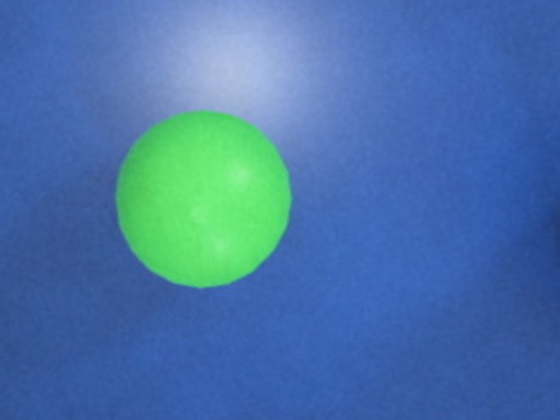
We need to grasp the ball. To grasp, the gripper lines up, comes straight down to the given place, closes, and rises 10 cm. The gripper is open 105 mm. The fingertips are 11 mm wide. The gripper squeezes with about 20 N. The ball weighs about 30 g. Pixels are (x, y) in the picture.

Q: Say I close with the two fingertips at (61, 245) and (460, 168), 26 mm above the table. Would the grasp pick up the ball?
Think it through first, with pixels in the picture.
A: Way in: clear.
The fingers overlap it by 19 mm from their tips.
Width at the pads: 43 mm
Once gripped, the pads press on it about 10° from head-on.
Weight: about 30 g
Center of mass: (203, 196), 5 mm horizontally from the middle of where it's gripped
The pads can hold that.
Answer: Yes
